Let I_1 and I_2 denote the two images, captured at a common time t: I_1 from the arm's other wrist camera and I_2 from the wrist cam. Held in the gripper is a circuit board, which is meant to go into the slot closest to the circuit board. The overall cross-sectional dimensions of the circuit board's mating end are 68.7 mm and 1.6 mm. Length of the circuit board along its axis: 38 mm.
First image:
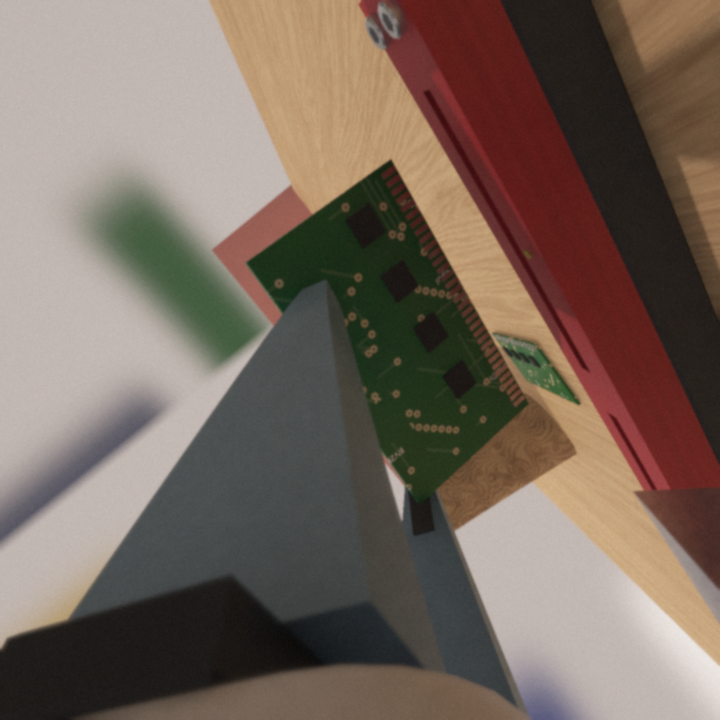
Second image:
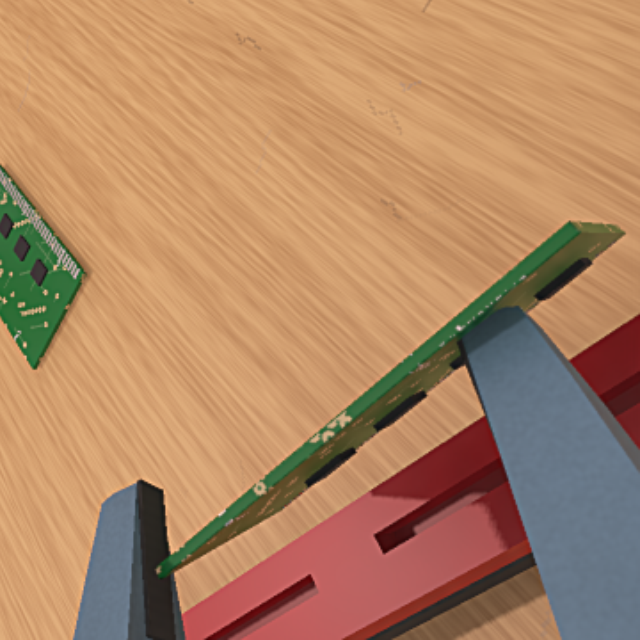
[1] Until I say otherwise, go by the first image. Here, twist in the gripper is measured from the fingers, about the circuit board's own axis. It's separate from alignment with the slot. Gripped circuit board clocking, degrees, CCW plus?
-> +13°
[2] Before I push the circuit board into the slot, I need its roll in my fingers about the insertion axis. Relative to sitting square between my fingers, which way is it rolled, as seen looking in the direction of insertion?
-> Counterclockwise
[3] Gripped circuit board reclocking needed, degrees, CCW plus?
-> -13°
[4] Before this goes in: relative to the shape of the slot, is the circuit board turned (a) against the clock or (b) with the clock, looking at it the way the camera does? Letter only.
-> a
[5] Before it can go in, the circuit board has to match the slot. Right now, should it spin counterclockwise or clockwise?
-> clockwise
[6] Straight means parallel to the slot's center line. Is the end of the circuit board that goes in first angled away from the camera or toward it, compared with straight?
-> away
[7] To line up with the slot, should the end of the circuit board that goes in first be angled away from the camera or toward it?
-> toward
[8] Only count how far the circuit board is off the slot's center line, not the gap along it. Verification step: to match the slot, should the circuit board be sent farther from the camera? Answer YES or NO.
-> NO
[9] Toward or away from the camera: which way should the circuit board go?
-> Toward the camera
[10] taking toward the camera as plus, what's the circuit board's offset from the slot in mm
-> -15 mm
